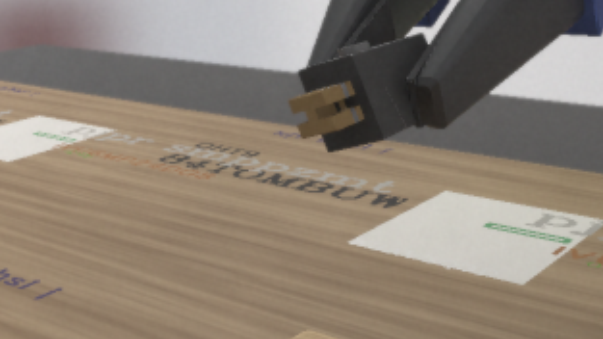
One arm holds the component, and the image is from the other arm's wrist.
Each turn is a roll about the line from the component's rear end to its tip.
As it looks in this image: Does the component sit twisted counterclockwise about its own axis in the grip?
Yes

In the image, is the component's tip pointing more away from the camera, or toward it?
Toward

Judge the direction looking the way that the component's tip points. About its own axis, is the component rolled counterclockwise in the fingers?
No

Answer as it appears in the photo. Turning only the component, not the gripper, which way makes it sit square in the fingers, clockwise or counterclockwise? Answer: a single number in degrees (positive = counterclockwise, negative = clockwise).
-20
